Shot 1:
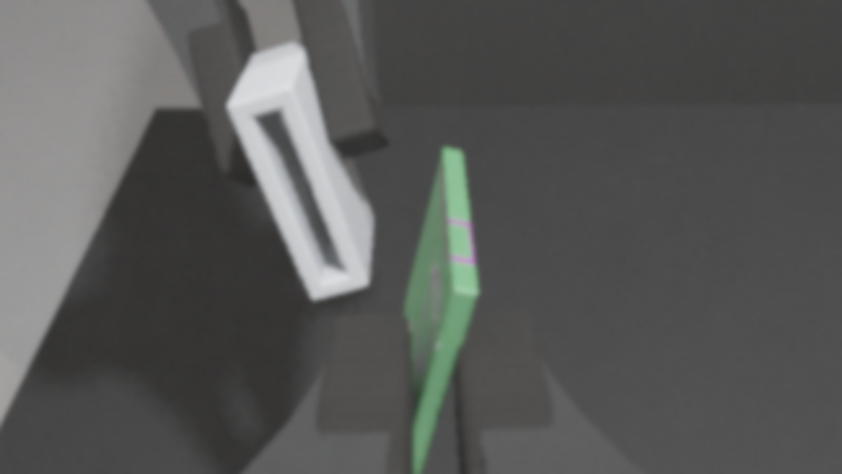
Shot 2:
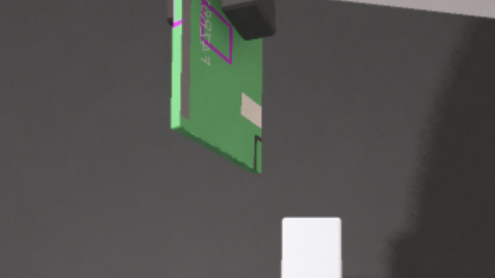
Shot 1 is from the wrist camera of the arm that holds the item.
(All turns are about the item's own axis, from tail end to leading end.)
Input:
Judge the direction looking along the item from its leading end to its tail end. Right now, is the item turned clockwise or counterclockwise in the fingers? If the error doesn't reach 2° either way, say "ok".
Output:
counterclockwise
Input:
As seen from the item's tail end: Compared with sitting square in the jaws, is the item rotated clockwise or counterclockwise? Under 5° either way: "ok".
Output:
clockwise
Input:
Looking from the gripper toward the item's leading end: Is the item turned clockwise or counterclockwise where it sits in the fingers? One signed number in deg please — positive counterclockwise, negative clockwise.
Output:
-15
